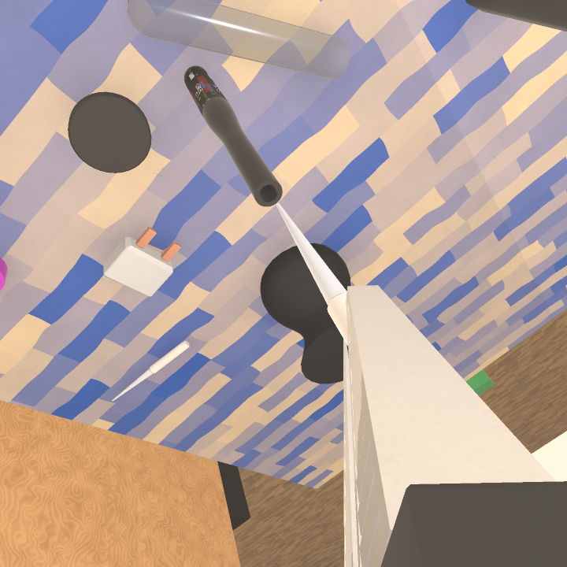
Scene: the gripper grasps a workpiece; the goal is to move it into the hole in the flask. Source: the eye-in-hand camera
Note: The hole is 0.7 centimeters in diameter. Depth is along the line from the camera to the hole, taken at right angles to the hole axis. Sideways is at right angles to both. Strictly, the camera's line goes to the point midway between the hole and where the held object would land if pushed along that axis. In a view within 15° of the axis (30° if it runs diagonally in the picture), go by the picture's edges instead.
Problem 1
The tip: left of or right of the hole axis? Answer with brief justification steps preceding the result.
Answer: Tip at (277, 204), hole at (268, 193)
Gap along the axis ≈ 10.1 mm
Pushed straight in, it lands at (269, 191)
Its miss has a component of 1.9 px right
Scale that way ≈ 2.79 px/mm
Offset = 1.9 / 2.79 = 0.7 mm
Answer: right

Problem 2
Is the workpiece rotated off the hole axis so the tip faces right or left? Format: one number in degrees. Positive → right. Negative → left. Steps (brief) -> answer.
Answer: Tip at (277, 204)
50 mm back along its center line: (337, 297)
If it were straight, that would be at (336, 297)
The difference has a component of 0.2 px left
At about 3.9 px/mm, that's 0.2 / 3.9 = 0.1 mm
Its rear end leans asin(0.1 / 50) = 0° that way
Answer: 0
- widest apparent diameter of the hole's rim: 19 px
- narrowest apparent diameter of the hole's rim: 17 px
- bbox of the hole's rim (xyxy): [259, 184, 277, 202]
